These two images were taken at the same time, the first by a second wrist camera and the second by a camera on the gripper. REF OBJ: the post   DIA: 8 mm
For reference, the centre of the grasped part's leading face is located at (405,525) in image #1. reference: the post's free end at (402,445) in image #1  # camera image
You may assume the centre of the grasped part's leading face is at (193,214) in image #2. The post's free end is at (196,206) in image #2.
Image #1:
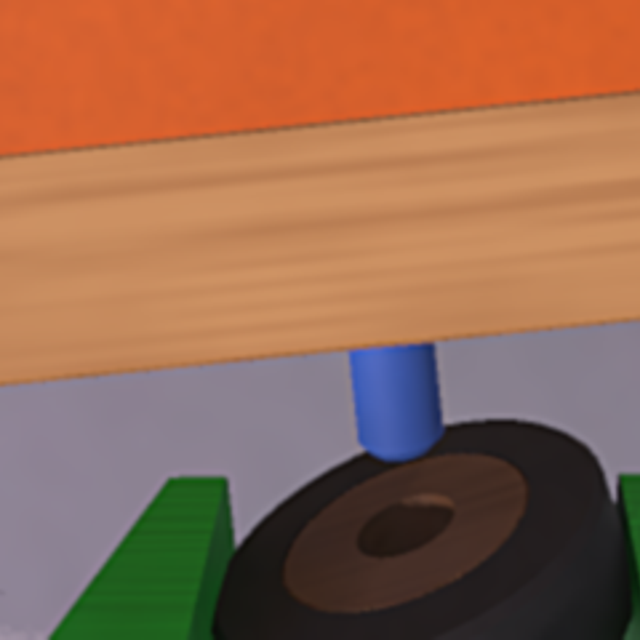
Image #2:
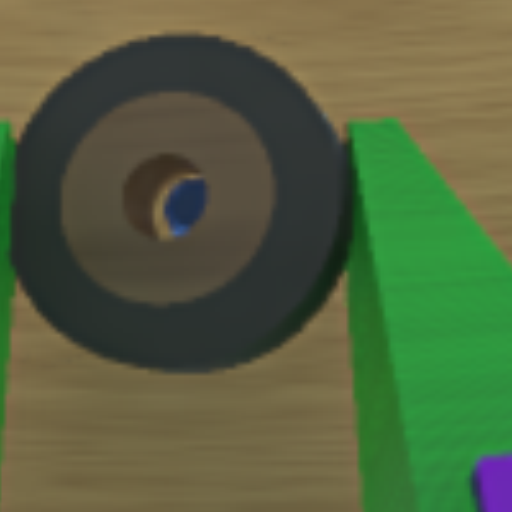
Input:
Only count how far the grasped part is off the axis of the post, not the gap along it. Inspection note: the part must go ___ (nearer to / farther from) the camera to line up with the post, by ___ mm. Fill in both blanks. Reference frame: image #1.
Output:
Farther from, 2 mm
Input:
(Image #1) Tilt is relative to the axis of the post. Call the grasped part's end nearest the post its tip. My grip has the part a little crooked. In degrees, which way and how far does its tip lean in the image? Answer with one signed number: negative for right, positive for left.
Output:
11.6°
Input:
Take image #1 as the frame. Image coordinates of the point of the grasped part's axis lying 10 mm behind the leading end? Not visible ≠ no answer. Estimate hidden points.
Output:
(438,627)
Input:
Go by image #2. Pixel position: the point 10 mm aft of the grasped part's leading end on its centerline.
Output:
(164,196)
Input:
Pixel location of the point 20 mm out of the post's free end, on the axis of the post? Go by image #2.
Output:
(177,167)
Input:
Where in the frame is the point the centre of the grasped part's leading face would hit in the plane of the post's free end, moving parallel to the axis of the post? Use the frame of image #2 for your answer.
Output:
(199,224)
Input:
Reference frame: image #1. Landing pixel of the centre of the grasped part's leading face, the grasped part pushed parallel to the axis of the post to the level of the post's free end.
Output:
(398,456)
